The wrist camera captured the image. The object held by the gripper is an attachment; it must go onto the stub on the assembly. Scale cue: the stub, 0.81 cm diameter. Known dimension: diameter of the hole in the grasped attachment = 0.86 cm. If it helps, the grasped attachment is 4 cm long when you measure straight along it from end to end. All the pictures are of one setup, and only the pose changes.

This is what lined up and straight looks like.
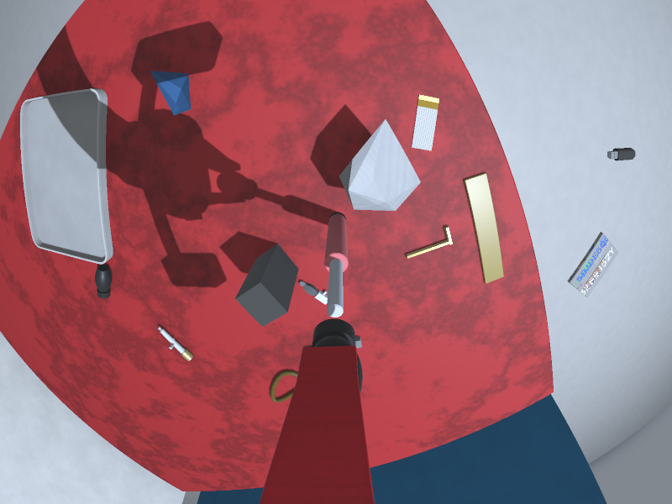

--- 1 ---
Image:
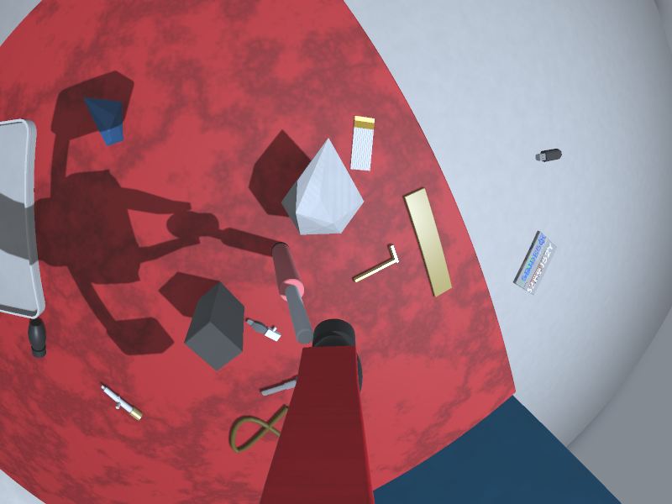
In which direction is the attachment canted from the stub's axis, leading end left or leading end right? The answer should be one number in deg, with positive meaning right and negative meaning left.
+16
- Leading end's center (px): [334, 334]
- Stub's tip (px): [305, 337]
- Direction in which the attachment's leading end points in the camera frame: [0.01, -0.44, 0.90]
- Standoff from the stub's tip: 2.7 mm

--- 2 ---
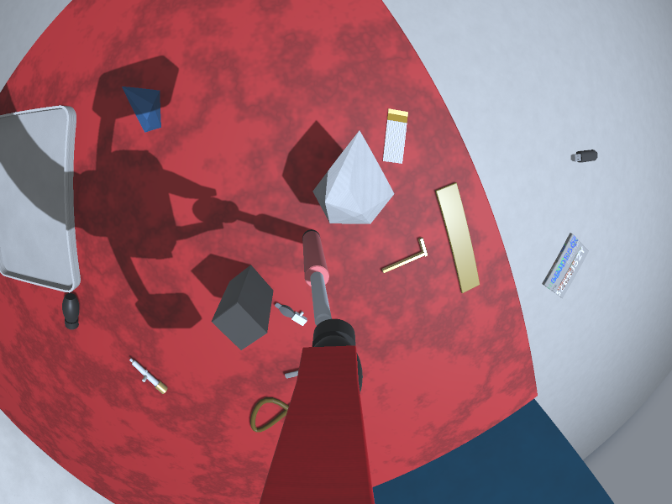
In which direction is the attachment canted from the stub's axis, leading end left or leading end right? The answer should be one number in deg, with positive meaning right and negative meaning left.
+8
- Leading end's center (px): [334, 334]
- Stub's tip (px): [323, 322]
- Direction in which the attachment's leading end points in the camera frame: [0.01, -0.44, 0.90]
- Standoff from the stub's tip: 9.1 mm

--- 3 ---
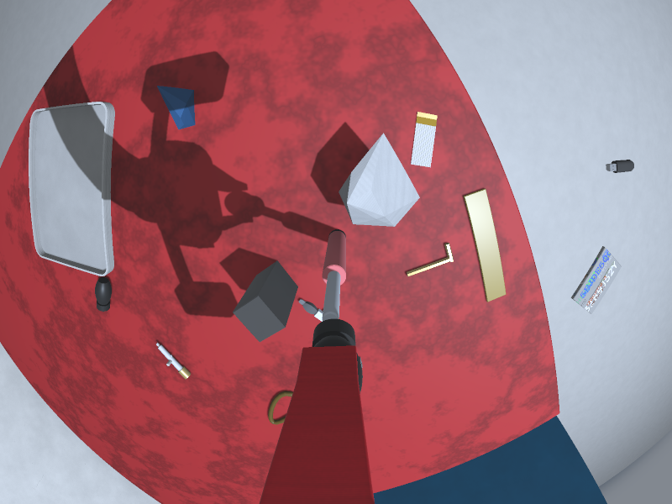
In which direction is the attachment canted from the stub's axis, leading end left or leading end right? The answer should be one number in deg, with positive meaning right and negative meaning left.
-1
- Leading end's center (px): [334, 334]
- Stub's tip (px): [330, 319]
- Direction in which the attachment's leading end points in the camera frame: [0.01, -0.44, 0.90]
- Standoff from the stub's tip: 12.3 mm

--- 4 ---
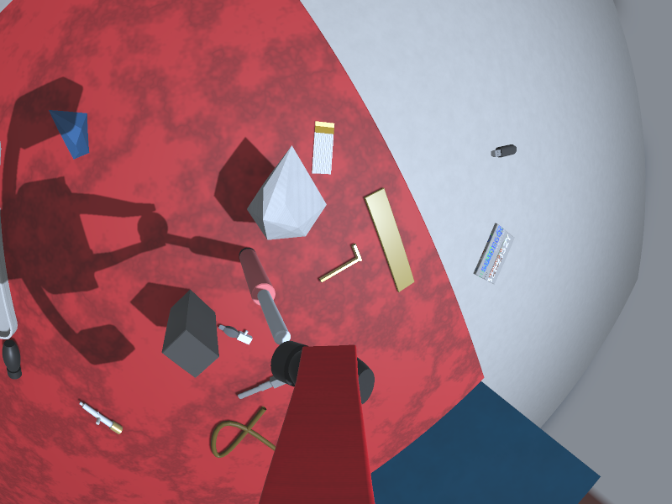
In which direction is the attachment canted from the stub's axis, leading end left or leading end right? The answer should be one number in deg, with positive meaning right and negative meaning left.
-32
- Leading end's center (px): [286, 361]
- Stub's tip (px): [282, 338]
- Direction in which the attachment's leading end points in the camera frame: [-0.79, -0.03, 0.62]
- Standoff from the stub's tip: 15.6 mm

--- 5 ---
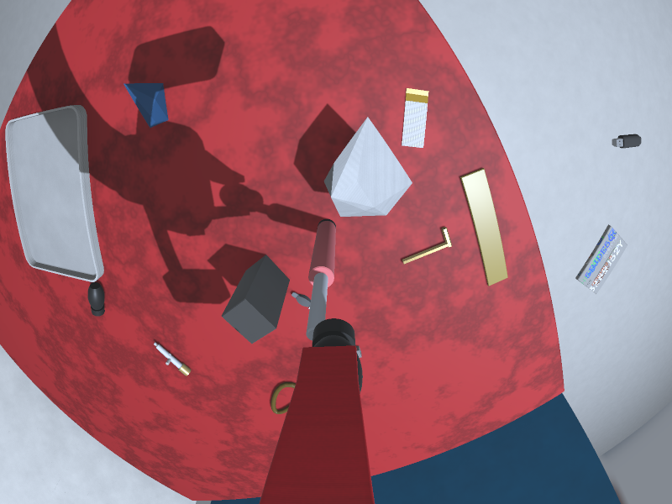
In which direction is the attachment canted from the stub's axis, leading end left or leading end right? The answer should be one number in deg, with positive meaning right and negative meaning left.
0
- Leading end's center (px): [334, 334]
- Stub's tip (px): [315, 335]
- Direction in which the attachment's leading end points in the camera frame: [0.00, -0.45, 0.89]
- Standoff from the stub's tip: 0.2 mm

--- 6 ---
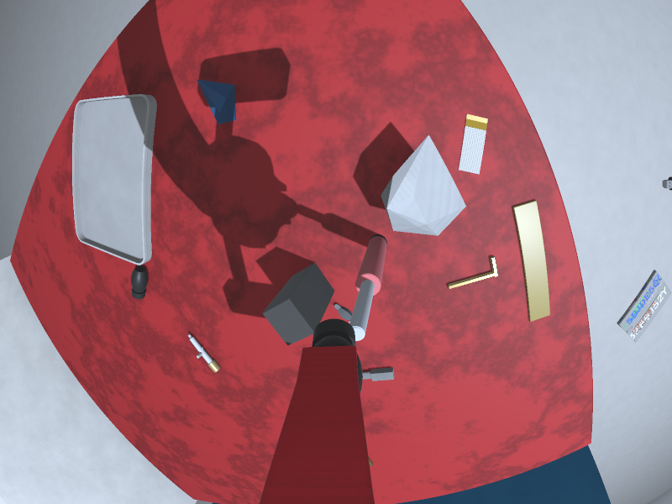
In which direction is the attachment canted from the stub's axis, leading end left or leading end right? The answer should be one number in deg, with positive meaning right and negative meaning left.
-12
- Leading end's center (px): [334, 334]
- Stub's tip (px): [355, 334]
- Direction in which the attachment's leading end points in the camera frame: [0.01, -0.44, 0.90]
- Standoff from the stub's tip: 2.0 mm

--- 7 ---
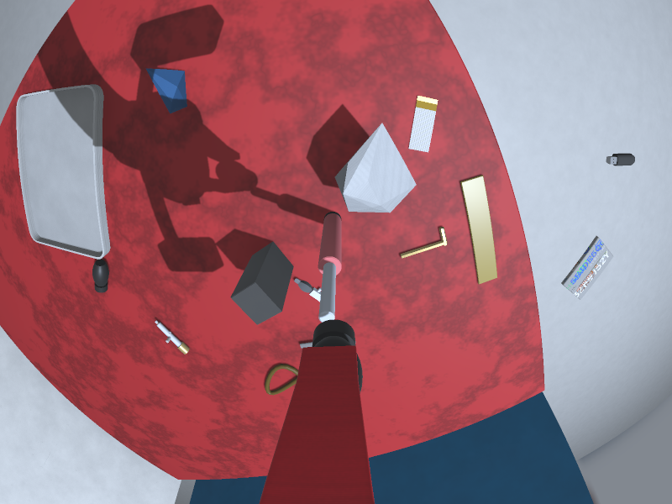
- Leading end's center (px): [334, 335]
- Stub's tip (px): [326, 318]
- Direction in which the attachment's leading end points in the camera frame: [0.01, -0.43, 0.90]
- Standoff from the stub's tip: 18.5 mm
